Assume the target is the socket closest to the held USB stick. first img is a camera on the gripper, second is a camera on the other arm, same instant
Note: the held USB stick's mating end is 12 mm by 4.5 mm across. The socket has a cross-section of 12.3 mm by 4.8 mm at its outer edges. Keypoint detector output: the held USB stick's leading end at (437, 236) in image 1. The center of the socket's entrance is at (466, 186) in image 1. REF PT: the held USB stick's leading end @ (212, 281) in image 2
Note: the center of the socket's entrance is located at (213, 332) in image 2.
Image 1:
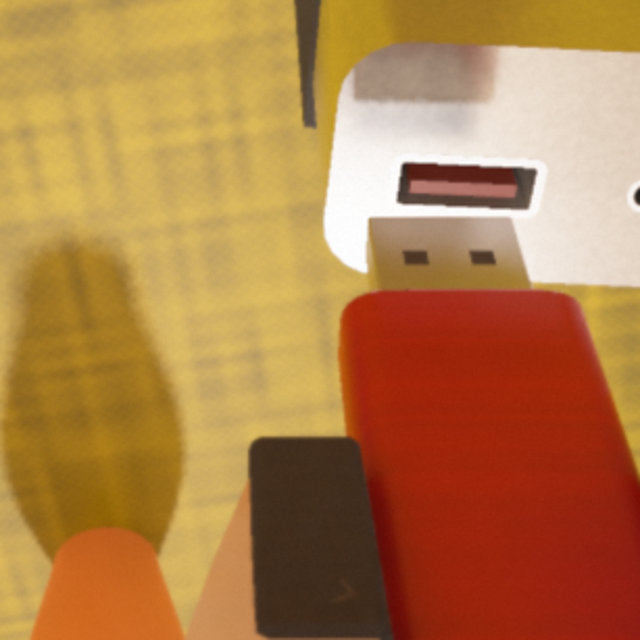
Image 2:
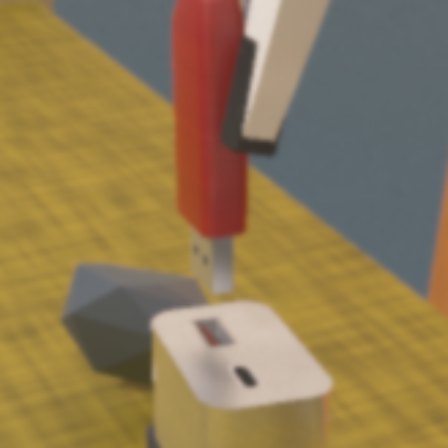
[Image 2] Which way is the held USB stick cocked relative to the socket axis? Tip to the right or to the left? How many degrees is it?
1 degree right
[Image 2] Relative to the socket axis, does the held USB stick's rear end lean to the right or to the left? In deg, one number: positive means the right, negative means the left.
-1
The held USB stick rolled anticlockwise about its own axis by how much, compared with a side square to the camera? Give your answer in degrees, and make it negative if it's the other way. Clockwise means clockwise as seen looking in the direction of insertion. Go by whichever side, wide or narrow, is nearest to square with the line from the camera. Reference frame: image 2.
20
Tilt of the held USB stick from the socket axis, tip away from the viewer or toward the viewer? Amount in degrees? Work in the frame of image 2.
1 degree away
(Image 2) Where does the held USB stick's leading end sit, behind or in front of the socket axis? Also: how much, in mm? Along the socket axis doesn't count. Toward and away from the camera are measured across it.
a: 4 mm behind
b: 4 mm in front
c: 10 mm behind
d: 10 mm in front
a
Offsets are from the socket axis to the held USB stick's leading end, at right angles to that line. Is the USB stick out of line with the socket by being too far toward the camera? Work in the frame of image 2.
No
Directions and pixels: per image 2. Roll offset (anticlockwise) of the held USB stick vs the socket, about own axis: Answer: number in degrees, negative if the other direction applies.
3
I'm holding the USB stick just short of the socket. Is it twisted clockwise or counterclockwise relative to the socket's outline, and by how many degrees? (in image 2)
Counterclockwise, 3 degrees.
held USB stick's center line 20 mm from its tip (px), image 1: (474, 408)
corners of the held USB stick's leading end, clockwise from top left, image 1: (366, 214), (512, 214), (505, 257), (363, 257)
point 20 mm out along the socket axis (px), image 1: (503, 332)
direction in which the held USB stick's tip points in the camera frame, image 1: [0.00, -0.55, 0.84]
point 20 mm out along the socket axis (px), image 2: (213, 234)
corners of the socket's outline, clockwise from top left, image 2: (192, 321), (215, 318), (235, 344), (211, 347)
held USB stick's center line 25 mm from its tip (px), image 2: (210, 153)
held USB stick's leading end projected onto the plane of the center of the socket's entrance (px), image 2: (212, 323)
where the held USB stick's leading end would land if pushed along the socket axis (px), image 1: (424, 175)
